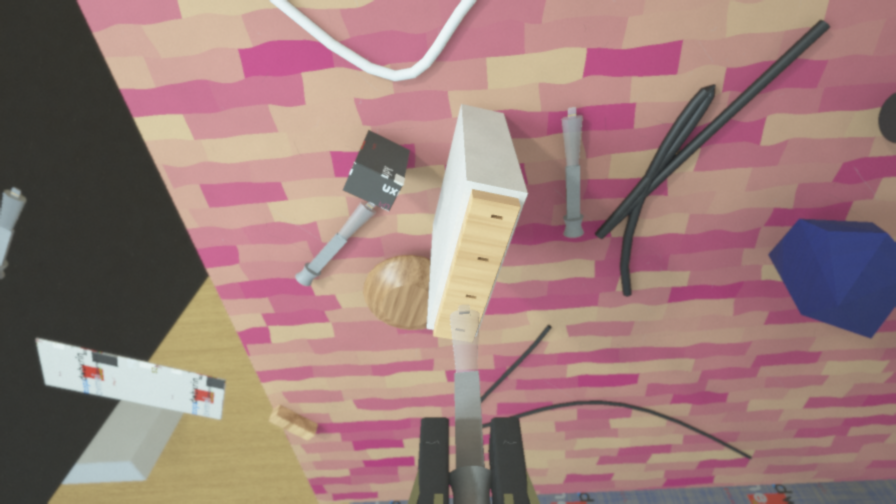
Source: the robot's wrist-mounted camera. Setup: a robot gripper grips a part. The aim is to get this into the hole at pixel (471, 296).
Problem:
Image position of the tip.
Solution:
(464, 305)
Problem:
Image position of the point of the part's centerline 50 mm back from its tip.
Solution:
(468, 415)
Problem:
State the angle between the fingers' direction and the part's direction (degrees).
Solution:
0.0°
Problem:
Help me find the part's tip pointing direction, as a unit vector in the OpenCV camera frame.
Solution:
[0.00, -0.57, 0.82]
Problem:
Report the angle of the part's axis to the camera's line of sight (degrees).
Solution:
41.1°
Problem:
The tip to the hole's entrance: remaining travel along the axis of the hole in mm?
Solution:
14 mm
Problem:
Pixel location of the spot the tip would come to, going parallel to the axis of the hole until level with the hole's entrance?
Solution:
(463, 282)
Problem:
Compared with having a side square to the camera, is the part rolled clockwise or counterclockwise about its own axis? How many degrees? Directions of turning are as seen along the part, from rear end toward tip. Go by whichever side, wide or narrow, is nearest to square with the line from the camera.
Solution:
Can't tell exactly from this view: probably between 6.0° clockwise and 25.0° counterclockwise. A closer look or another angle would help.
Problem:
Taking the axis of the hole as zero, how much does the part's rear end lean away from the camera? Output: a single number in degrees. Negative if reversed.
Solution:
0.0
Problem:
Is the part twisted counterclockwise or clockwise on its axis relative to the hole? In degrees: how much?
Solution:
Unclear from this view: probably between 5.0° counterclockwise and 35.0° counterclockwise. I'd look again from closer, or from another side.
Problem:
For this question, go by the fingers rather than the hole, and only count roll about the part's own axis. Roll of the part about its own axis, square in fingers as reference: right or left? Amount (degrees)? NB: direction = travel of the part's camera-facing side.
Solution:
Unclear from this view: somewhere between 16.0° left and 15.0° right. A closer look or another angle would help.
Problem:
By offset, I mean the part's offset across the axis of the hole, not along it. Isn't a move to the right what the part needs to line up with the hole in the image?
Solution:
Yes
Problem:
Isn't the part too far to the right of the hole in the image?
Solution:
No
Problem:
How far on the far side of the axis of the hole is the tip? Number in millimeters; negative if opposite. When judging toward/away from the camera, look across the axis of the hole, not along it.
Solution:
-8
